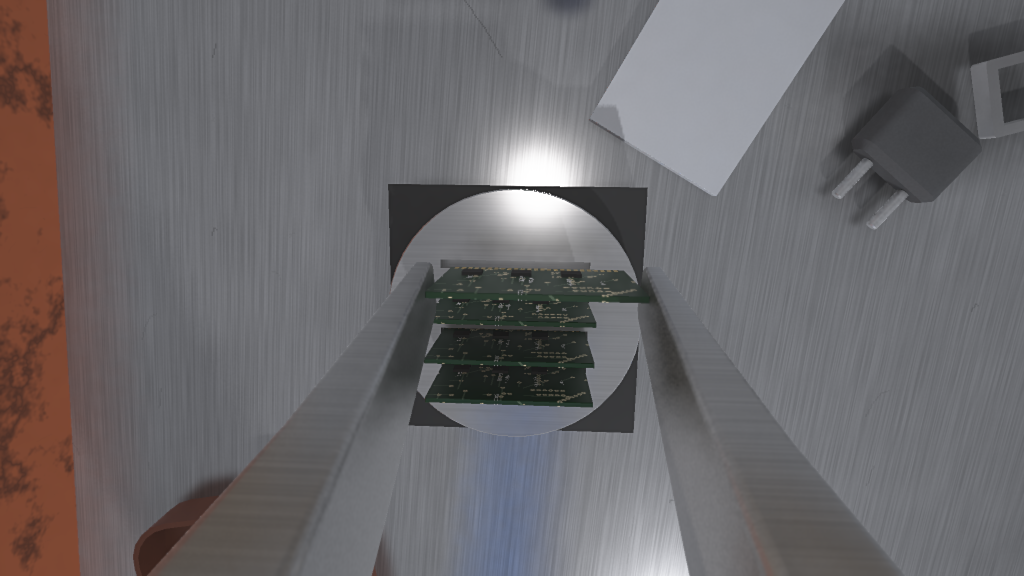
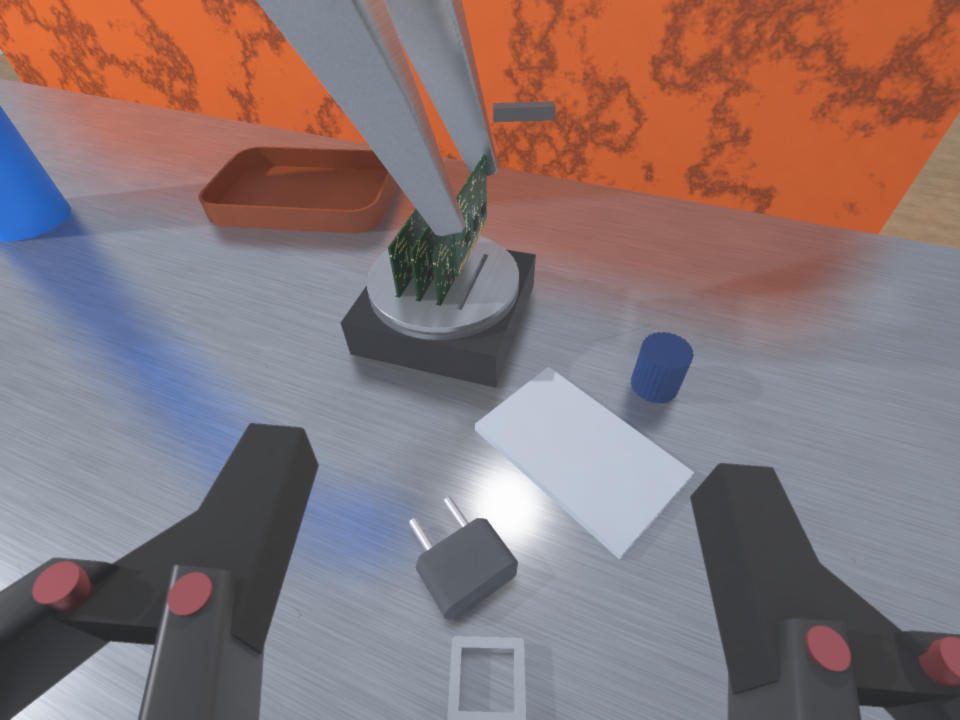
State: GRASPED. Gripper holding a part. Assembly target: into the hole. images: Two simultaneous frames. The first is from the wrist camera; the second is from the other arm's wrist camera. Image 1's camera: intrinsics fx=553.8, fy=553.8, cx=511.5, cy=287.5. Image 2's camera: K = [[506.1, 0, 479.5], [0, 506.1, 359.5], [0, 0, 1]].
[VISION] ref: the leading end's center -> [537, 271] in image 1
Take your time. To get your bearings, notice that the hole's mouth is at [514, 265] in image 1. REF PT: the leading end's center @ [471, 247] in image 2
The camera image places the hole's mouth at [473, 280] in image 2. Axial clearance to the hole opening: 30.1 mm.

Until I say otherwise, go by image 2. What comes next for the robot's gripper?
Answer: Shift the part 8 mm further from the camera. Then push it straight in.
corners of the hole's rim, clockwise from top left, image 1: [440, 259], [590, 262], [590, 271], [440, 267]
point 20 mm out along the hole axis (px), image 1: [512, 273]
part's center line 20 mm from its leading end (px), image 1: [536, 282]
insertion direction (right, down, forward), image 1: [0.05, -0.18, 0.98]
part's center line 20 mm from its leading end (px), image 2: [470, 216]
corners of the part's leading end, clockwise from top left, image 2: [484, 222], [486, 222], [458, 276], [455, 276]
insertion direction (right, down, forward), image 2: [0.02, 0.66, 0.75]
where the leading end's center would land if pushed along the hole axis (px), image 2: [473, 289]
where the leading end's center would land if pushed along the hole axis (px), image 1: [537, 258]
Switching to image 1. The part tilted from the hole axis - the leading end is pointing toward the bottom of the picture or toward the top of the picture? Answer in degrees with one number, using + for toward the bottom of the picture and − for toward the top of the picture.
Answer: 0.0
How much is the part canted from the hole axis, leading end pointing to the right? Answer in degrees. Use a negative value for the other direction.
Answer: 0.0
